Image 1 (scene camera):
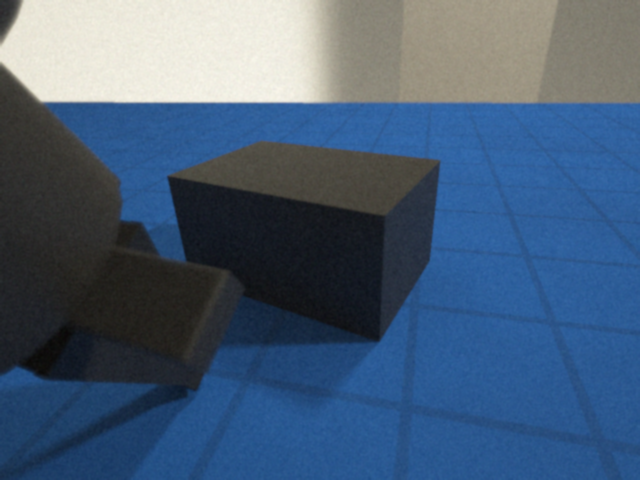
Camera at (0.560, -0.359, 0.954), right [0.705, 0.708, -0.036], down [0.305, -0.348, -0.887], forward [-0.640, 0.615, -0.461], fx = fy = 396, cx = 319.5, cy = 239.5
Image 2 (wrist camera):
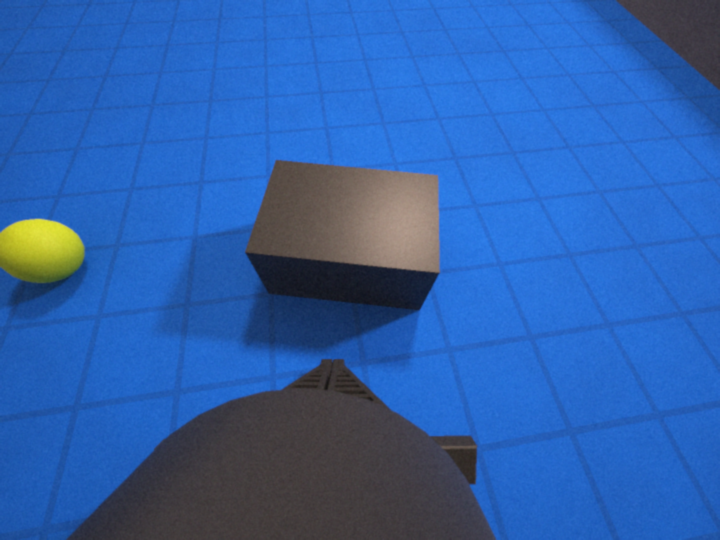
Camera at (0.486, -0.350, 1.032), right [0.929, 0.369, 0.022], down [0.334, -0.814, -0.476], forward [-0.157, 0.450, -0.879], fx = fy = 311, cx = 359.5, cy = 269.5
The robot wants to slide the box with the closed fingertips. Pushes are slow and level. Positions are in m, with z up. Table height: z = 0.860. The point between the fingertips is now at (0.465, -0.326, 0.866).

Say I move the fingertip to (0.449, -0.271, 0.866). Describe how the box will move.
It slides along with almost no turn.
